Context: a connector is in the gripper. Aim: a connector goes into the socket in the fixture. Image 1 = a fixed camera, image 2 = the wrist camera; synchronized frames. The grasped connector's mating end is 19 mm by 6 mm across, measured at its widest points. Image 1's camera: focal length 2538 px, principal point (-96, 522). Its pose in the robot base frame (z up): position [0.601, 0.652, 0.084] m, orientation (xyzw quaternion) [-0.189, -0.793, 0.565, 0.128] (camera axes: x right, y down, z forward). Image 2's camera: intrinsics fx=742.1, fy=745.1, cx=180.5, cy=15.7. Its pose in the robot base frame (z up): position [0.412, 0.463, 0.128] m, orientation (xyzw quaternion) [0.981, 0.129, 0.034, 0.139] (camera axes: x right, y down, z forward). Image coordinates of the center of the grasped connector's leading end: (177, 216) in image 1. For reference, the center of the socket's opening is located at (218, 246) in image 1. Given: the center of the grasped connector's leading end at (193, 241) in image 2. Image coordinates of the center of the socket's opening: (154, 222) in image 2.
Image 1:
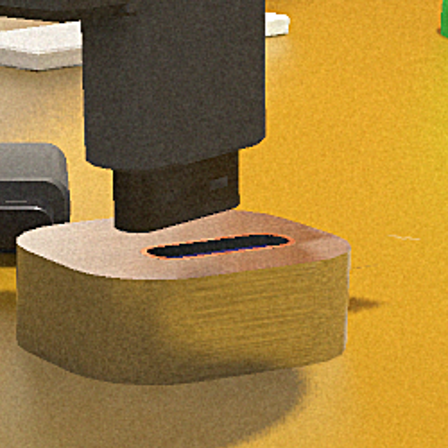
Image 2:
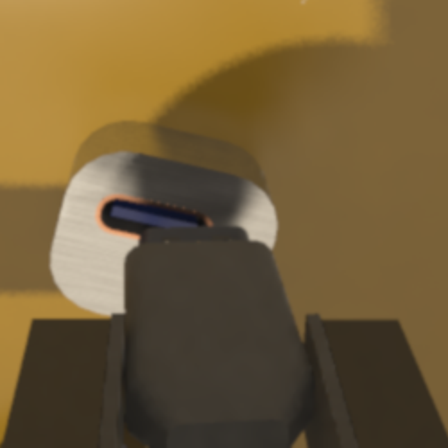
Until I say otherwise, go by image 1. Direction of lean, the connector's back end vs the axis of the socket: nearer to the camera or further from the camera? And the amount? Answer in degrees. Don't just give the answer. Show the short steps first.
If it were straight, the connector would be seen about 78° from end-on
It's seen about 76° from end-on
Its back end leans 78 - 76 = 2° nearer to the camera, so its leading end points further from the camera
=> Nearer, 2 degrees
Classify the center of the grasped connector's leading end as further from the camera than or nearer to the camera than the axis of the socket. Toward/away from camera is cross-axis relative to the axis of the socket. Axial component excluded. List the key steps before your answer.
Image 1: leading end at (177, 216), socket at (218, 246)
Image 2: leading end at (193, 241), socket at (154, 222)
Let g be the gap along the axis, d the offset away from image 1's camera, and s the offset to the right in image 1
s ≈ -5.1 mm
In image 1 it looks 3.5 mm out along the axis: 0.97 g + 0.22 d = 3.5
In image 2 it looks 6.7 mm across the axis (right is positive): -0.73 d - 0.68 s = 6.7
Solving: g = 4.6 mm, d = -4.4 mm
=> Nearer
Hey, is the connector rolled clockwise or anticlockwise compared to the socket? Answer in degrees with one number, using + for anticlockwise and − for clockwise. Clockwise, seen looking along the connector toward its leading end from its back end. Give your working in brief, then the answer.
Across its leading end, its midline runs from (159, 213) to (195, 220)
Matched to the socket, that would run from (164, 212) to (190, 221)
So it's rolled about 14° anticlockwise
=> 14
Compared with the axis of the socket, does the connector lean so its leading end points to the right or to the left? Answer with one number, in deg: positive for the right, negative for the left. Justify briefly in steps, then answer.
Leading end at (177, 216)
20 mm back along its center line: (174, 52)
If it were straight, that would be at (181, 51)
The difference has a component of 7.2 px to the left
At about 8.47 px/mm, that's 7.2 / 8.47 = 0.9 mm
Its back end leans asin(0.9 / 20) = 3° that way, so its leading end points to the right
=> 3
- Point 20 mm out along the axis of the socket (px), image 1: (223, 84)
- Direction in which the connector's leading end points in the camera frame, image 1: [0.06, 0.93, 0.35]
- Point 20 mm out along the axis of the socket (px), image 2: (153, 296)
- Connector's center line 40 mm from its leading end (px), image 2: (226, 437)
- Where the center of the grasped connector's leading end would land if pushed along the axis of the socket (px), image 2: (192, 226)
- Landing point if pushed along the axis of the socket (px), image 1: (176, 253)
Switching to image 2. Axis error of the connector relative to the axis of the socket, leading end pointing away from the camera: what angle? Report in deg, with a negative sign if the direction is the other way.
-1
